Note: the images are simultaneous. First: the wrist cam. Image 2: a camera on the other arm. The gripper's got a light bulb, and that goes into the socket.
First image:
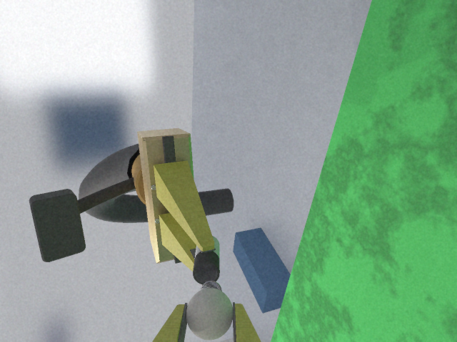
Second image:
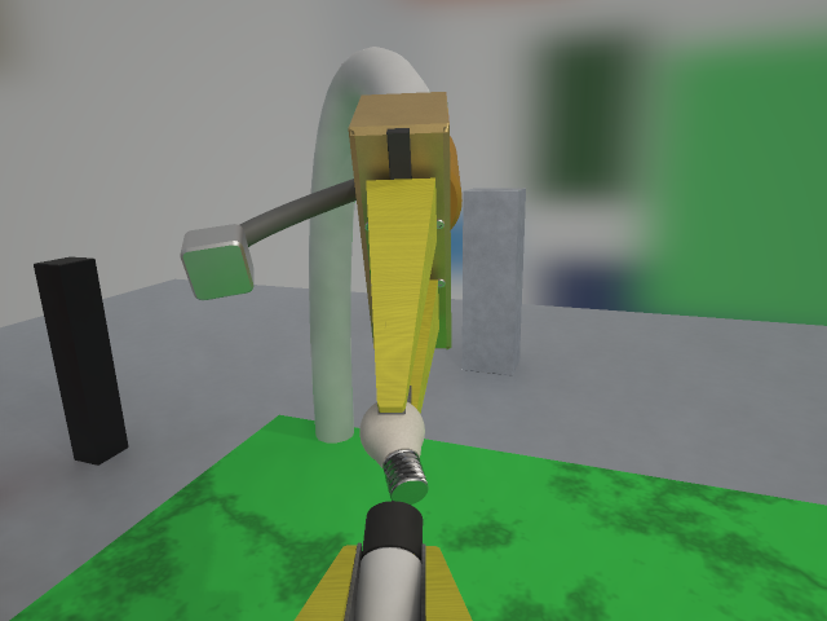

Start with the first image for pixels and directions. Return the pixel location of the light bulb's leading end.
(211, 290)
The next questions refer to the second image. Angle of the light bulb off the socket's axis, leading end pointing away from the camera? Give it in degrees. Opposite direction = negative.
-2
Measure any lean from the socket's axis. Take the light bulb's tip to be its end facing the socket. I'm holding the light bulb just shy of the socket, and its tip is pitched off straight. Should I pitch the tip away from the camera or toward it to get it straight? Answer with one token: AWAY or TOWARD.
AWAY
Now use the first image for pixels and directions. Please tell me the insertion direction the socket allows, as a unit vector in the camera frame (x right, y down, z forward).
[-0.03, -0.27, 0.96]
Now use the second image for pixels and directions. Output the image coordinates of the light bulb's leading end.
(409, 493)
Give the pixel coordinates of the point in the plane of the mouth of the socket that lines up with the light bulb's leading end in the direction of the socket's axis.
(408, 524)
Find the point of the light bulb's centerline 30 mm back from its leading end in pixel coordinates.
(389, 421)
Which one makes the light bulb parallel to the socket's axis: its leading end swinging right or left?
Left
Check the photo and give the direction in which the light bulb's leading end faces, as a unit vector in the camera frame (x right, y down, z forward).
[0.23, 0.53, -0.81]
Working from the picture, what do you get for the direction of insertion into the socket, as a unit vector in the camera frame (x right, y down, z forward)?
[-0.03, 0.56, -0.83]
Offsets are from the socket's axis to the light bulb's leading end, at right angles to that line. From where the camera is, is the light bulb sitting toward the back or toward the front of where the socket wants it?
back
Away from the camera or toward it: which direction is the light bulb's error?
Away from the camera.
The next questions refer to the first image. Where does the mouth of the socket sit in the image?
(206, 273)
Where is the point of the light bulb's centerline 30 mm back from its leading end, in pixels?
(209, 318)
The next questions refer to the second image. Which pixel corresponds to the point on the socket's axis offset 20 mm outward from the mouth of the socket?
(398, 460)
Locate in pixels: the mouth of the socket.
(394, 517)
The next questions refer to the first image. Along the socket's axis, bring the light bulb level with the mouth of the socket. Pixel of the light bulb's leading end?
(211, 279)
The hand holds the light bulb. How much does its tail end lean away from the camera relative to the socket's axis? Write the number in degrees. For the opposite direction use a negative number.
-15
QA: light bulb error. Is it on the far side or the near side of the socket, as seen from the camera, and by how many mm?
Far side, 3.4 mm
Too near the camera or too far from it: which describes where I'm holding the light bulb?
Too far from it.
